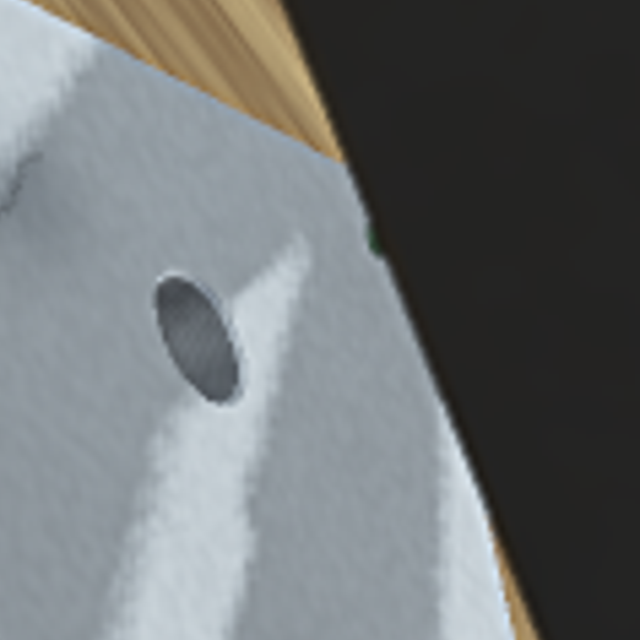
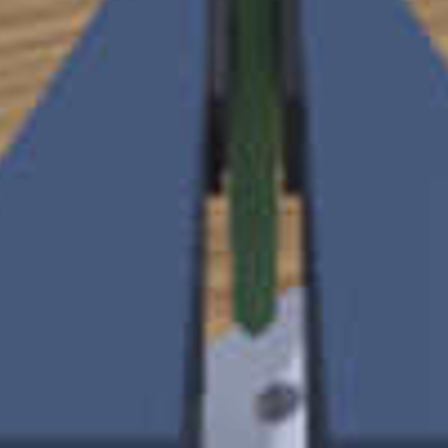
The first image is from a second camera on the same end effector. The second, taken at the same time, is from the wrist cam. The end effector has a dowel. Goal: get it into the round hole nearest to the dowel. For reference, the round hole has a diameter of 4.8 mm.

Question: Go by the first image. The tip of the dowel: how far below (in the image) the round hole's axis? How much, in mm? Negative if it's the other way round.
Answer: -0.6

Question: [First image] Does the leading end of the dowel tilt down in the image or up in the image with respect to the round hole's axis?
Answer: up

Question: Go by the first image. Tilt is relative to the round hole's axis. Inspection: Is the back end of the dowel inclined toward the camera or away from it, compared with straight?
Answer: The back end is inclined 4° away from the camera.

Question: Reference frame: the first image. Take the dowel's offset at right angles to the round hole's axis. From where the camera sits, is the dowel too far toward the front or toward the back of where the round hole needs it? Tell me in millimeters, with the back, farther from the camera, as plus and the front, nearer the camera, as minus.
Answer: +1.1 mm

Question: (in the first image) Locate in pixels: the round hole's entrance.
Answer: [201, 337]

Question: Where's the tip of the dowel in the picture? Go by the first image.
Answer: [373, 238]

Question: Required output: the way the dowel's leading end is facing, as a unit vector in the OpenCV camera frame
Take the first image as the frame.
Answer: [-0.98, 0.16, 0.11]

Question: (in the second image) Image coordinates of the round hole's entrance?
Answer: [275, 401]

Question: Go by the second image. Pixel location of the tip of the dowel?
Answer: [254, 333]

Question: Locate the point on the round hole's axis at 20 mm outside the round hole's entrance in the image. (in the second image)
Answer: [210, 223]

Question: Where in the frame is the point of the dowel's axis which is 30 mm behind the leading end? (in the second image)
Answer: [254, 46]

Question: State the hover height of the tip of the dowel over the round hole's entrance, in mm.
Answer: 6.8 mm

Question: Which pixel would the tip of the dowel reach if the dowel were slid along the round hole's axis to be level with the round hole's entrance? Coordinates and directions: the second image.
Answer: [275, 391]

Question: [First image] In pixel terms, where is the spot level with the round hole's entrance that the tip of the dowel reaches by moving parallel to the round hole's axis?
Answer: [208, 315]

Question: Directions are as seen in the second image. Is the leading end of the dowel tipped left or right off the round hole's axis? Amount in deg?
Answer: left, 14 deg
